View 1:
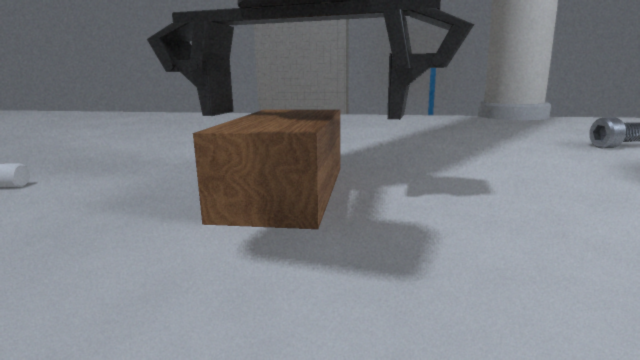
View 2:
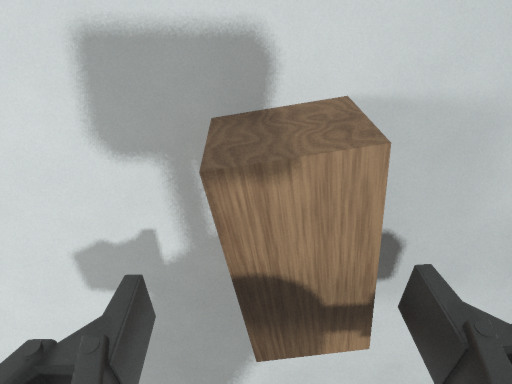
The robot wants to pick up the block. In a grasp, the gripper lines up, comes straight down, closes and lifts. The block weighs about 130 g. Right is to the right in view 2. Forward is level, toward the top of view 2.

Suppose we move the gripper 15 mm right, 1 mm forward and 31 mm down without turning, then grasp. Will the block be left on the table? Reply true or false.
false

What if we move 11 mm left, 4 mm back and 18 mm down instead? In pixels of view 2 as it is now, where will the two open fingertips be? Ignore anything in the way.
[135, 267] and [358, 259]
